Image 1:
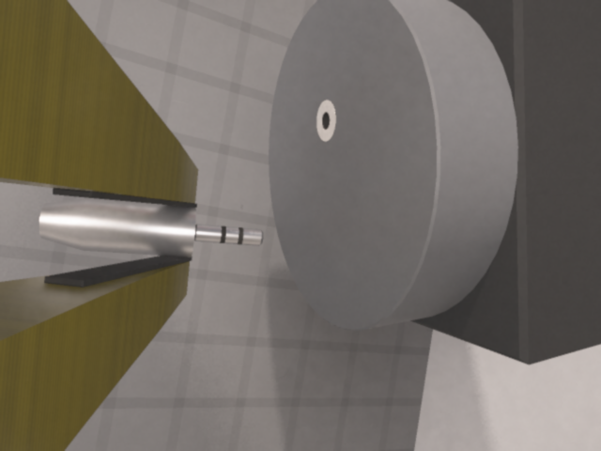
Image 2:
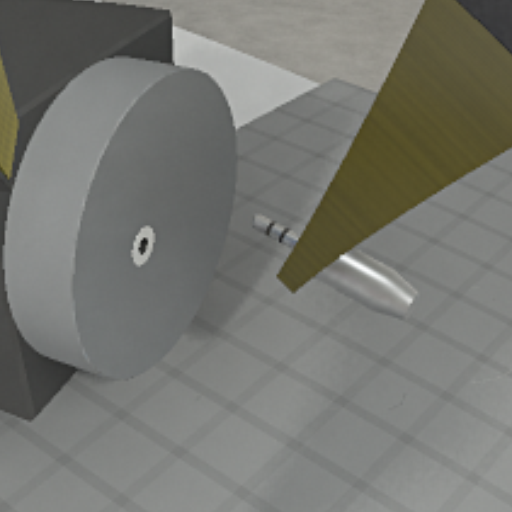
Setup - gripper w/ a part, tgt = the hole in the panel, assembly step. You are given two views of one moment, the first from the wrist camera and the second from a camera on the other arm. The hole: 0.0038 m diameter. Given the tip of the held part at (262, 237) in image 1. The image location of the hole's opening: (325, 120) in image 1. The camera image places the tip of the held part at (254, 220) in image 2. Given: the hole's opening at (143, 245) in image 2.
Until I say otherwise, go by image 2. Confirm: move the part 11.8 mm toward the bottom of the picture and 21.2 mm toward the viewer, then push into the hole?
No. Swing the part's rear end 12 deg toward the top of the picture, pivoting on its tip. Then make that move, and push it straight in.
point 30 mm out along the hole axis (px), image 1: (181, 116)
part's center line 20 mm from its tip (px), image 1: (162, 229)
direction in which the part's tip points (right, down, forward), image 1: [0.95, 0.09, 0.29]
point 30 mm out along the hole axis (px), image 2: (274, 283)
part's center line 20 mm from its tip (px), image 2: (330, 261)
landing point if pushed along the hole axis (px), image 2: (198, 205)
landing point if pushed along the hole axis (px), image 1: (322, 232)
